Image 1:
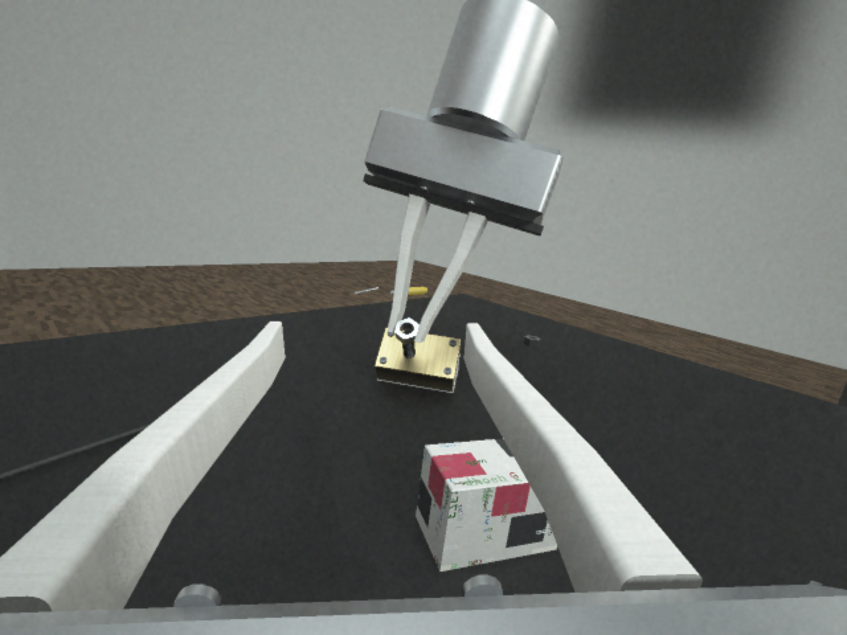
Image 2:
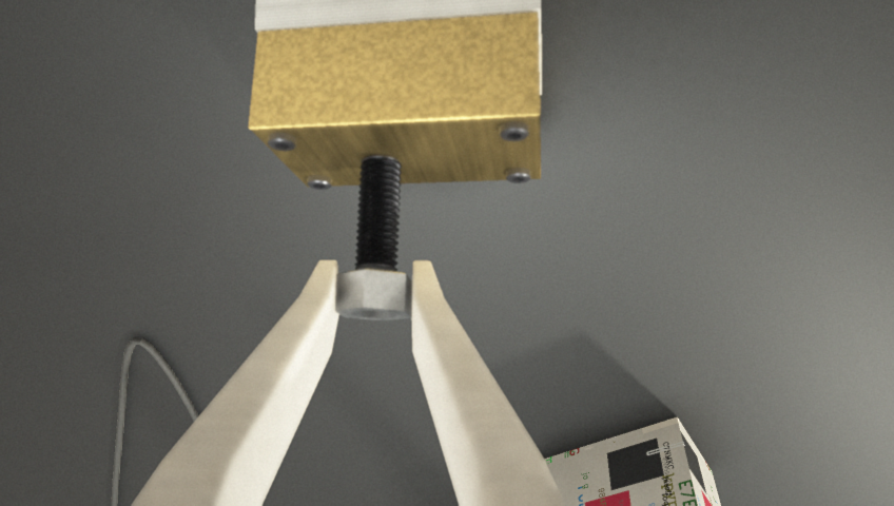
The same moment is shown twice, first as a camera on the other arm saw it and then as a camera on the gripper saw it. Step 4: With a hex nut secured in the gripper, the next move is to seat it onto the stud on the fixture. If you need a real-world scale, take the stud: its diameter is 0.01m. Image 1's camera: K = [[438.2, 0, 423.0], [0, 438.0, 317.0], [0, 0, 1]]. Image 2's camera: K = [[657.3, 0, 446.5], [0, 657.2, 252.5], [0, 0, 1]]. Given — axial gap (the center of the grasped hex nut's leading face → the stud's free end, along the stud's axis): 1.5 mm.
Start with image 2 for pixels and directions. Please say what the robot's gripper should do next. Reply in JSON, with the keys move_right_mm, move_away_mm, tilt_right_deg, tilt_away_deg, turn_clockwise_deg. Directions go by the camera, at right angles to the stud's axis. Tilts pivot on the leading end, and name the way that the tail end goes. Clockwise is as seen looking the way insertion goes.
{"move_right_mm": 0.0, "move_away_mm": 0.0, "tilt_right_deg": 0, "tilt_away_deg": 0, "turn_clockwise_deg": 0}
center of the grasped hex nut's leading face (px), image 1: (407, 334)
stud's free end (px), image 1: (407, 335)
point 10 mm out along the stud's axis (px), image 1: (407, 328)
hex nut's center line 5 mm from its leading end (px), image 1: (407, 330)
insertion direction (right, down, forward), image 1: [0.02, 0.56, 0.83]
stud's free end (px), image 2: (376, 271)
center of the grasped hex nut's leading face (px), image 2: (375, 277)
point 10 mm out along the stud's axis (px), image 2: (374, 314)
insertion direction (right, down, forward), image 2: [0.02, -0.97, 0.25]
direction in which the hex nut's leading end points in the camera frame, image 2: [0.03, -0.97, 0.25]
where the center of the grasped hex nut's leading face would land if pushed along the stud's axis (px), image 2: (376, 271)
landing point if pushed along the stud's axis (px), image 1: (407, 335)
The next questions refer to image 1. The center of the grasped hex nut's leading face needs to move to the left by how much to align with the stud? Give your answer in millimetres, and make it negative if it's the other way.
0.0
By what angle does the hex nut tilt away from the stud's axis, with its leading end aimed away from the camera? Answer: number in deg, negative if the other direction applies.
0
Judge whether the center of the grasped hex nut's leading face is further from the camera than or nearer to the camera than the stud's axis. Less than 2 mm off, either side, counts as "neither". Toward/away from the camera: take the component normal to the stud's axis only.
neither
